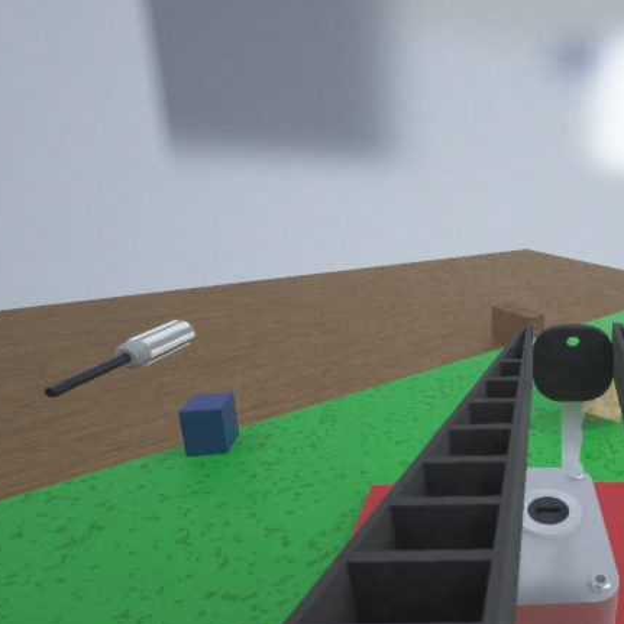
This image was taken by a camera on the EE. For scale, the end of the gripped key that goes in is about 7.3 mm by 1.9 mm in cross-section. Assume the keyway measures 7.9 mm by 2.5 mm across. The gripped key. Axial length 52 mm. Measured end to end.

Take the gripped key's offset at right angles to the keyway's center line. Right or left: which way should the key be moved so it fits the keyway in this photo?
left
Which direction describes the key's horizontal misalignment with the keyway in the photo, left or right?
Right
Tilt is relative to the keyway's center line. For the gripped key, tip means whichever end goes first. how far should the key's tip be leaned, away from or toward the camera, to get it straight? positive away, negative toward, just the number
-3°
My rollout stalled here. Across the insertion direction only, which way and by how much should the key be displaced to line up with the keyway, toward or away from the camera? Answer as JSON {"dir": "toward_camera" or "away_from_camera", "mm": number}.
{"dir": "toward_camera", "mm": 9.3}
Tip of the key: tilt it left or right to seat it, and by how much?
Left by 4°
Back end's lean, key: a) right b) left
b
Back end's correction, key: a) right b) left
a
